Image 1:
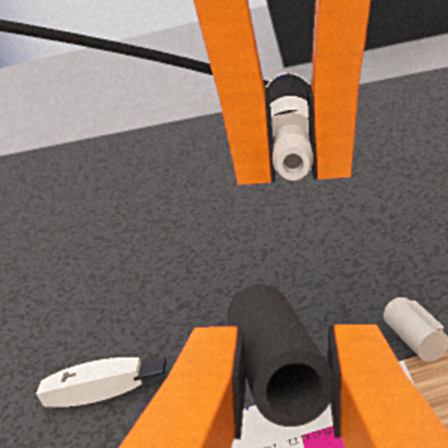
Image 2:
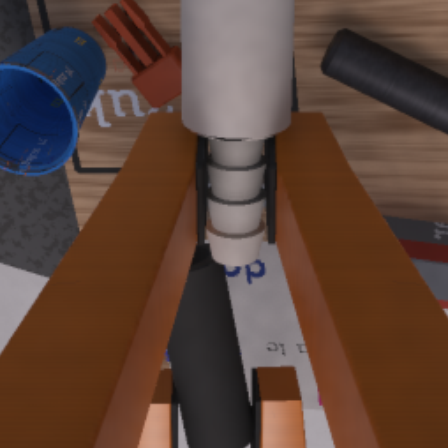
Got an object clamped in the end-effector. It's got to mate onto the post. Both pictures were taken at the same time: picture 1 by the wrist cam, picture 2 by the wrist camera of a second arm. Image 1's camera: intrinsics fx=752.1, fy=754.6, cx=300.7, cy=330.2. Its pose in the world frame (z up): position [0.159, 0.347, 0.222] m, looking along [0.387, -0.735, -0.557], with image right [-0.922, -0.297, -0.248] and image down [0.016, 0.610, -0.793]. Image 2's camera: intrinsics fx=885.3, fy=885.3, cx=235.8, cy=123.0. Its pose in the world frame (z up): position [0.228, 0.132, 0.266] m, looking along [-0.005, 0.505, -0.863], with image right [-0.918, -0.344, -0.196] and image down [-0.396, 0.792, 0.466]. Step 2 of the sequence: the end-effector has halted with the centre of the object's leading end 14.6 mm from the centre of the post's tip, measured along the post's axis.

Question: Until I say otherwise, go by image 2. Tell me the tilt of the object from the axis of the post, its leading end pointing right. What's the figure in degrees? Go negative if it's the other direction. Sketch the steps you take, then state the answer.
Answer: Leading end at (185, 257)
30 mm back along its center line: (214, 403)
If it were straight, that would be at (186, 397)
The difference has a component of 28.3 px right
At about 5.28 px/mm, that's 28.3 / 5.28 = 5.4 mm
Its tail end leans asin(5.4 / 30) = 10° that way, so its leading end points left
Final answer: -10

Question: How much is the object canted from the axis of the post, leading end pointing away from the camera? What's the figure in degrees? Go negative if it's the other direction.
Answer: 5

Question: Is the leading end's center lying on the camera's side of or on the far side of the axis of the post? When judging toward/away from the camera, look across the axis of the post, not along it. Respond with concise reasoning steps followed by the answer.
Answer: Image 2: leading end at (185, 257), post at (235, 255)
Image 1: leading end at (259, 315), post at (293, 163)
Let g be the gap along the axis, d the offset away from image 2's camera, and s the offset to the right in image 2
s ≈ -8.1 mm
In image 2 it looks 0.4 mm out along the axis: 0.89 g - 0.46 d - 0.02 s = 0.4
In image 1 it looks 29.5 mm out along the axis: 0.22 g + 0.97 d + 0.04 s = 29.5
Solving: g = 14.5 mm, d = 27.5 mm
Final answer: Far side

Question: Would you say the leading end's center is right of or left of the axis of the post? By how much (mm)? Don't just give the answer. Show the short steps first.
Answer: Leading end at (185, 257), post at (235, 255)
Gap along the axis ≈ 14.6 mm
Pushed straight on, it lands at (184, 182)
Its miss has a component of 50.5 px left
Scale that way ≈ 6.25 px/mm
Offset = 50.5 / 6.25 = 8.1 mm
Final answer: Left, 8.1 mm
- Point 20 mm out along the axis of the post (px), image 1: (294, 189)
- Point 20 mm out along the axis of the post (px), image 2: (234, 372)
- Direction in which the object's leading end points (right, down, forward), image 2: [-0.17, -0.95, -0.24]
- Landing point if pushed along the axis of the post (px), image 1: (260, 288)

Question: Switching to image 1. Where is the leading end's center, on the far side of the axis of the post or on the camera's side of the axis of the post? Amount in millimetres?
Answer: Far side, 27.6 mm

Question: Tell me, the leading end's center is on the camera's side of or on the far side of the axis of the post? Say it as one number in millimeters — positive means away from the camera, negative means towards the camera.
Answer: 27.6

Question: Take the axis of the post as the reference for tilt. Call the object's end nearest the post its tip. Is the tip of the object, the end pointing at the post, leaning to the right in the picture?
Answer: No
